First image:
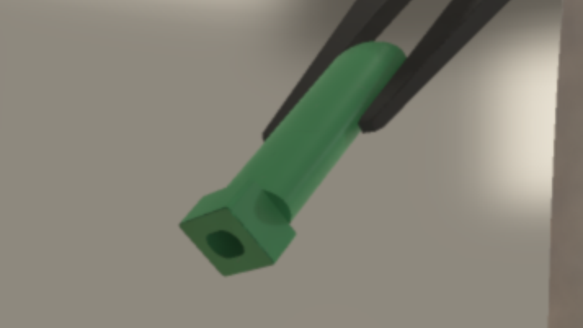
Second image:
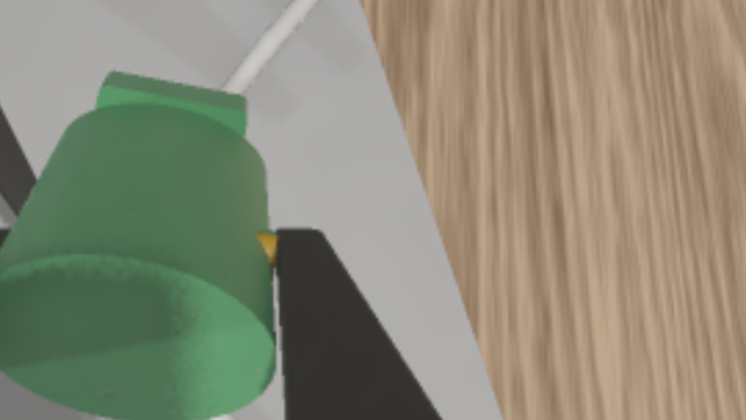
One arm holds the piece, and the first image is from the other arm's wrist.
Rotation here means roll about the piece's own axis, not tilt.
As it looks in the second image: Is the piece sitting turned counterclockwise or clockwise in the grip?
clockwise
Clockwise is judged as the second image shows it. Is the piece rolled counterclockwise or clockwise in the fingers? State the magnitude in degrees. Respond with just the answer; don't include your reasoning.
clockwise, 10.8 degrees
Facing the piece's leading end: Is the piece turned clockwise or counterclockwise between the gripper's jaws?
counterclockwise
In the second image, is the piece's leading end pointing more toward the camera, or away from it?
away
